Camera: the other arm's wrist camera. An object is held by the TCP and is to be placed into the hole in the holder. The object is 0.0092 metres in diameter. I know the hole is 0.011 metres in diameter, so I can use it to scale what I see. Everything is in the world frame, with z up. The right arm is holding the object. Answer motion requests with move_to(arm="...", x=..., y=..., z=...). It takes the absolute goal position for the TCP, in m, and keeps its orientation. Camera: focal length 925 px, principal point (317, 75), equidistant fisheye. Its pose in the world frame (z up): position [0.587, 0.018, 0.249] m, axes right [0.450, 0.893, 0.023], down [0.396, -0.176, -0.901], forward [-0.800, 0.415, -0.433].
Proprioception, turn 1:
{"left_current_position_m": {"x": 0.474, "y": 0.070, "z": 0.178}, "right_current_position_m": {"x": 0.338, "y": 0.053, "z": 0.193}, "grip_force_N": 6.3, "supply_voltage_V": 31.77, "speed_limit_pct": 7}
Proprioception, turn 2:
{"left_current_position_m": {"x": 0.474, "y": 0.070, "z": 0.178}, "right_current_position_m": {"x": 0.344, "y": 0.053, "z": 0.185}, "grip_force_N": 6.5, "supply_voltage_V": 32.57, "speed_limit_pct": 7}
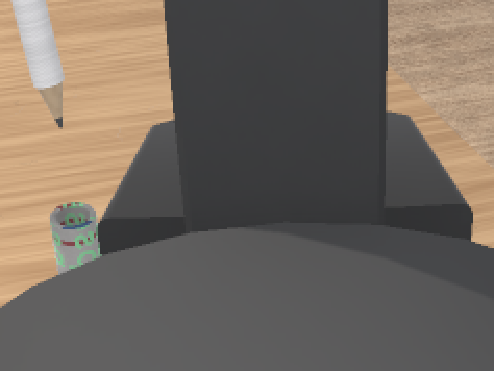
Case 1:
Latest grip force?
6.5 N
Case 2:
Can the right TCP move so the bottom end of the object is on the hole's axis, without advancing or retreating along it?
move_to(arm="right", x=0.344, y=0.053, z=0.185)
